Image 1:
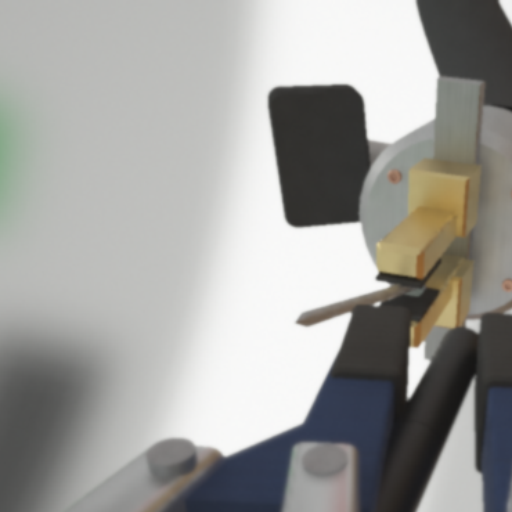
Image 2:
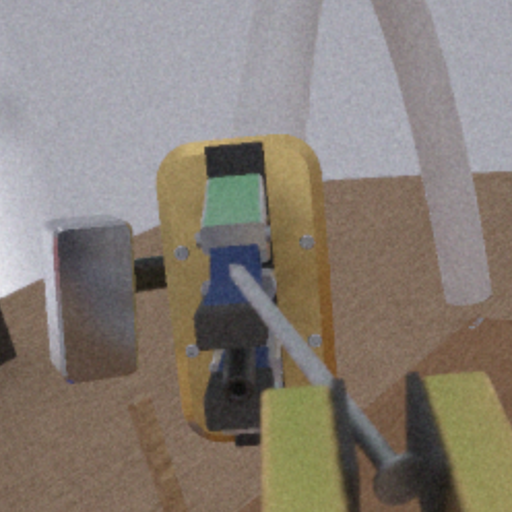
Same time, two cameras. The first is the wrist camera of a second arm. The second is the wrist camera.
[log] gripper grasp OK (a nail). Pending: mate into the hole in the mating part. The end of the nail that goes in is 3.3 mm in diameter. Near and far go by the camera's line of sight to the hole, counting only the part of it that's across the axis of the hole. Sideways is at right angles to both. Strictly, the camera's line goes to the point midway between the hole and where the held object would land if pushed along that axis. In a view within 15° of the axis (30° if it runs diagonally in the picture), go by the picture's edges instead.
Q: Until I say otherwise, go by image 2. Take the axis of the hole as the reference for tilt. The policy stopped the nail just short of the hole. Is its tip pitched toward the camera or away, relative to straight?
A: Its tip is pitched away from the camera.

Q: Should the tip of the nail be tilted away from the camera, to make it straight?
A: No

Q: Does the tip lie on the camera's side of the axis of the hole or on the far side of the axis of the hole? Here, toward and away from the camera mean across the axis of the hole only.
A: camera's side

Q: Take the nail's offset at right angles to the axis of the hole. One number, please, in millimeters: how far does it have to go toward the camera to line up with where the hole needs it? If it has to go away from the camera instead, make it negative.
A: -31.2 mm

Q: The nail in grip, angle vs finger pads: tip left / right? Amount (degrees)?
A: left, 17°

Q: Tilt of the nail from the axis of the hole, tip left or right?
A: left

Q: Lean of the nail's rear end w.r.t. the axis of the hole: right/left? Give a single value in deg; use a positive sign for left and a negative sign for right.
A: -17
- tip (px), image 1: (294, 323)
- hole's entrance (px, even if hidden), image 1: (463, 345)
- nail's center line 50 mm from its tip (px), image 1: (382, 294)
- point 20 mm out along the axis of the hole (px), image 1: (486, 299)
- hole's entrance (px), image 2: (238, 390)
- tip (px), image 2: (231, 265)
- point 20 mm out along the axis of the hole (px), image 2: (235, 440)
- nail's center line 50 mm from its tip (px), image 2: (316, 372)
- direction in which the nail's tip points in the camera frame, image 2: [-0.29, -0.42, 0.86]
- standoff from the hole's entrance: 1.4 mm
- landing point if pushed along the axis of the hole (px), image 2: (231, 262)
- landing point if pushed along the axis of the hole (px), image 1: (291, 326)

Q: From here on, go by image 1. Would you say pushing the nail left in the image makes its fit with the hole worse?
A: Yes

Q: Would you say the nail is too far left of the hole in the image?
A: Yes
